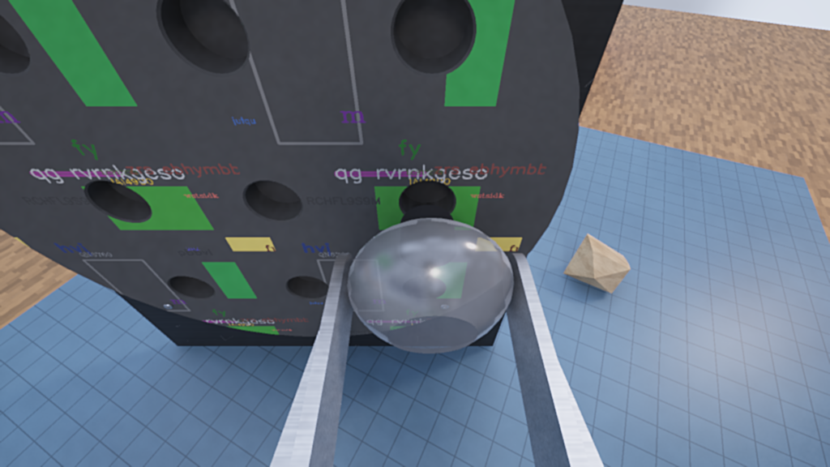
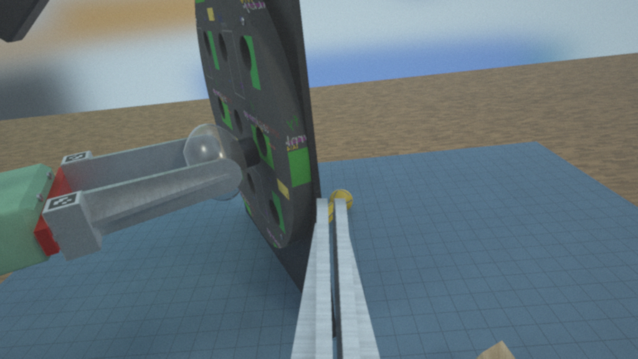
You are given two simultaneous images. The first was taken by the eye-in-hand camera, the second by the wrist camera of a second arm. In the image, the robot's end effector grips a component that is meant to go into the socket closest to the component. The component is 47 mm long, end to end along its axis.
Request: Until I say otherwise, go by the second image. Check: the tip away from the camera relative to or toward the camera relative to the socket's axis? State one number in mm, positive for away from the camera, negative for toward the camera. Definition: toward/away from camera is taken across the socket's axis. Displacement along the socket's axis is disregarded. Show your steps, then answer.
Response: The second image: tip at [254, 150], socket at [261, 141]
The first image: tip at [426, 222], socket at [427, 202]
Let g be the gap along the axis, d the offset away from the second image's camera, and s the offset downward in the second image
s ≈ 4.7 mm
In the second image it looks 6.3 mm out along the axis: 0.97 g + 0.25 d = 6.3
In the first image it looks -0.5 mm across the axis (right is positive): -0.95 d + 0.31 s = -0.5
Solving: g = 6.0 mm, d = 2.1 mm
Answer: 2.1
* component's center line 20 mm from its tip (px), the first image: [428, 264]
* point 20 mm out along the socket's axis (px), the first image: [428, 240]
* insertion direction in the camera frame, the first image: [0.00, -0.74, 0.67]
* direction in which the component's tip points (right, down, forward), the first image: [-0.02, -0.77, 0.64]
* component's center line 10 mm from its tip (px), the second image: [241, 154]
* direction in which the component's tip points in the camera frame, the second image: [0.87, -0.33, 0.35]
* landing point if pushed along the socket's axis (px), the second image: [262, 148]
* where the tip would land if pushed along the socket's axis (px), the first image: [426, 212]
